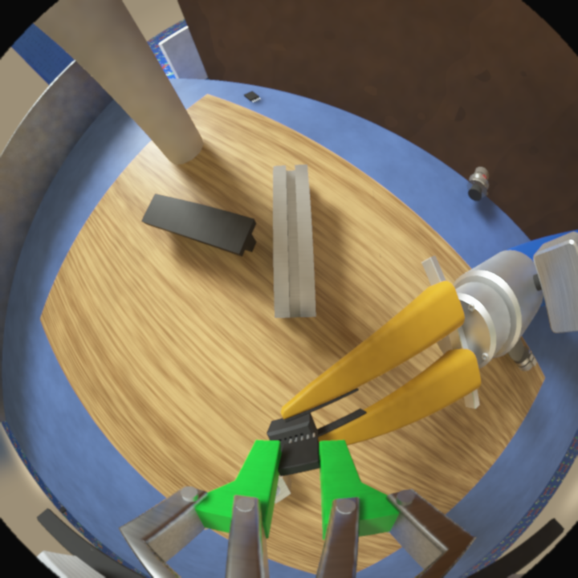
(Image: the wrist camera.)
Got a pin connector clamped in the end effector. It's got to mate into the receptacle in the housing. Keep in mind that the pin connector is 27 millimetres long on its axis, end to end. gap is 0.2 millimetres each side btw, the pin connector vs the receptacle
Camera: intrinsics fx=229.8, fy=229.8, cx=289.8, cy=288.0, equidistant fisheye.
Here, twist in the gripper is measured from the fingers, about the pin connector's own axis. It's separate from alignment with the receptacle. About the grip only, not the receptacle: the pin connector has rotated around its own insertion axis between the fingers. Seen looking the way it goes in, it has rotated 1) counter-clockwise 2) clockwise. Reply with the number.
1

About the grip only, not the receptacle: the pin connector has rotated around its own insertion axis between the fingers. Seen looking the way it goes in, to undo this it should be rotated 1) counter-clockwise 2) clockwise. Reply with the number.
2

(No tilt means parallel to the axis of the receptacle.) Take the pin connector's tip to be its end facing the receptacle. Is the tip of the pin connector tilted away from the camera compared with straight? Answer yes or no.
yes

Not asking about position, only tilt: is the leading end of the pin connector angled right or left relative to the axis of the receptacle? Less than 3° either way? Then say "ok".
ok

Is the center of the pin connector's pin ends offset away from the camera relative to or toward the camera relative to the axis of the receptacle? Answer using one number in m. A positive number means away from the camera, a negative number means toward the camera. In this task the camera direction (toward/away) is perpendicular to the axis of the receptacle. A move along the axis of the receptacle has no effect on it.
-0.002

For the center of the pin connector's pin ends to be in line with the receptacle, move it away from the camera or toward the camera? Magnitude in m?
away, 0.002 m

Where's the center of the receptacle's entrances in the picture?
(291, 437)

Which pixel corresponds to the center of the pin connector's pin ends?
(302, 437)

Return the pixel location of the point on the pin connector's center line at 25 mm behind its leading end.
(298, 466)

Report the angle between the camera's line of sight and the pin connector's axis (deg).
25°

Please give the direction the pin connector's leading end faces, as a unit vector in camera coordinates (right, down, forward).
[0.09, 0.20, 0.97]

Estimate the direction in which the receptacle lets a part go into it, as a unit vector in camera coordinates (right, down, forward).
[0.08, 0.16, 0.98]

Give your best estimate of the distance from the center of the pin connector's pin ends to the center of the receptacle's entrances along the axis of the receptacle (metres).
0.002 m

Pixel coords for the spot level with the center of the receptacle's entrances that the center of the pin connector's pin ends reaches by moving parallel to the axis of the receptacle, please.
(302, 434)

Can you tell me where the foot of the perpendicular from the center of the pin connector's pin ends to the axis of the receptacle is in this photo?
(290, 439)

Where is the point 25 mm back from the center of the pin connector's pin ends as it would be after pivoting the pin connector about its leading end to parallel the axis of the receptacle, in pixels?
(299, 469)
